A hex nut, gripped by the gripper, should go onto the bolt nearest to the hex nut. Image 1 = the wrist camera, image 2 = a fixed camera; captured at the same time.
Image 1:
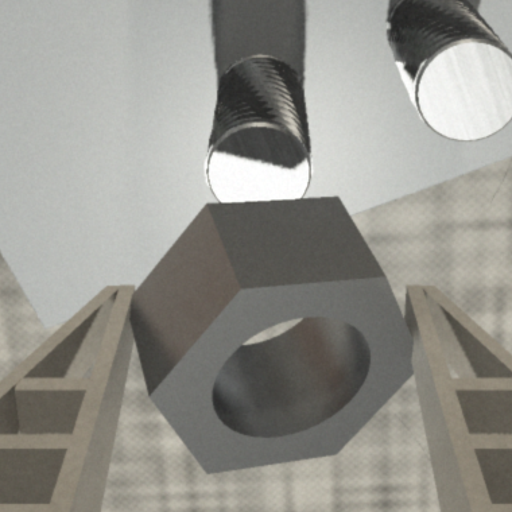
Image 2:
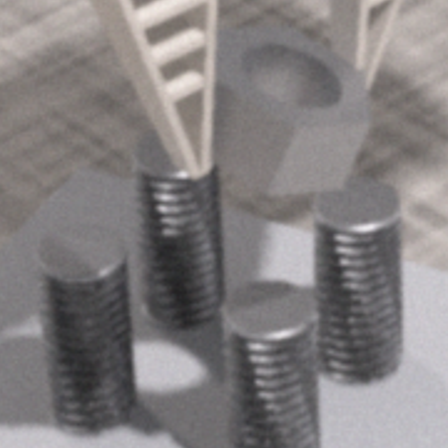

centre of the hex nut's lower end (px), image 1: (255, 289)
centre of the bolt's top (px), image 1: (258, 172)
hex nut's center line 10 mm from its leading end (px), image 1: (282, 353)
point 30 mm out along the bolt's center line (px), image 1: (255, 277)
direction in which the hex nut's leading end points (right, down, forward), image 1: [-0.29, -0.52, 0.80]
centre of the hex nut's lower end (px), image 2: (263, 143)
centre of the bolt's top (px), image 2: (269, 306)
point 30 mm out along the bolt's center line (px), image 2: (264, 158)
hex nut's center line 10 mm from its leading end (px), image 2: (284, 93)
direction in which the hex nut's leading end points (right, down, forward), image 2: [-0.36, 0.82, 0.45]
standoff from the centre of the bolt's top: 33 mm
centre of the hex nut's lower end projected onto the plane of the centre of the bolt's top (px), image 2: (269, 306)
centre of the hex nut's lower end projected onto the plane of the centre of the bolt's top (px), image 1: (258, 172)

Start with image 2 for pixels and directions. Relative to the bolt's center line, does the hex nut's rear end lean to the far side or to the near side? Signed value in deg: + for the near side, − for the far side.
-1

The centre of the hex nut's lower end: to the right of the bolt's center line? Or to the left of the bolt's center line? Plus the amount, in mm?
0 mm

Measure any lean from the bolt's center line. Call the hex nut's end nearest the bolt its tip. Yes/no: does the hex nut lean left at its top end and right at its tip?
no

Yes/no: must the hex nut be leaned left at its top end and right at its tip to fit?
yes

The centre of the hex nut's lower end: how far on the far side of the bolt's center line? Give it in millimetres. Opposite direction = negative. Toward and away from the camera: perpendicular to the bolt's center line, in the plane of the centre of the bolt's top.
0
